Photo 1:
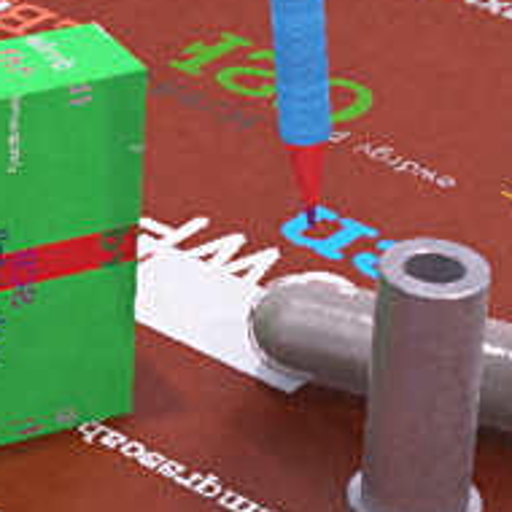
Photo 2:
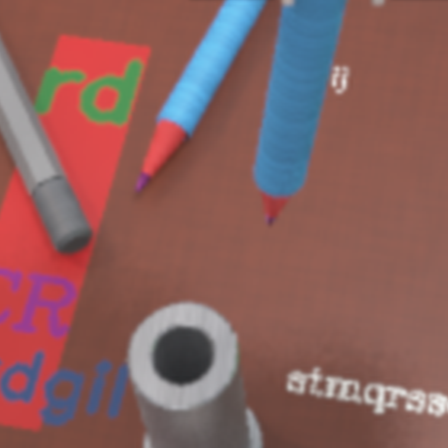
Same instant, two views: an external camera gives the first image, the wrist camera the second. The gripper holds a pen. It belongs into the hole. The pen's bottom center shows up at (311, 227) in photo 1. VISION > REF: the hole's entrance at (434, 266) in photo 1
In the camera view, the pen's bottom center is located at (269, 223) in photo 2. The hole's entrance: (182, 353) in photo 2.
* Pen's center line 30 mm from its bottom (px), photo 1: (300, 54)
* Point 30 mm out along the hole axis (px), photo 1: (448, 102)
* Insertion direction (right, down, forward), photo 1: [-0.02, 0.94, 0.35]
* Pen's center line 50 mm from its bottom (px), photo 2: (304, 53)
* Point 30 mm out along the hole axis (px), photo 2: (165, 273)
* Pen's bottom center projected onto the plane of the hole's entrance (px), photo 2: (272, 253)
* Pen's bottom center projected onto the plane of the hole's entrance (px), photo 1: (307, 288)
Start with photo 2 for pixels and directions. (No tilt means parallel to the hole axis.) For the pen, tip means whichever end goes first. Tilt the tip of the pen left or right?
Right
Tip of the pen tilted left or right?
Left
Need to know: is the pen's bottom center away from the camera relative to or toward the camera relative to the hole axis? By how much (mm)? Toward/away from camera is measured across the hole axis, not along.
Away, 15.2 mm
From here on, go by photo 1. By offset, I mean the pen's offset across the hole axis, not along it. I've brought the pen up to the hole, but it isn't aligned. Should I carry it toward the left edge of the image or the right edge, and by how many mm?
The right edge, 19.9 mm
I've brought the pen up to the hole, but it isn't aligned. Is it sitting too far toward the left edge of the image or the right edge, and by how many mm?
The left edge, 19.9 mm
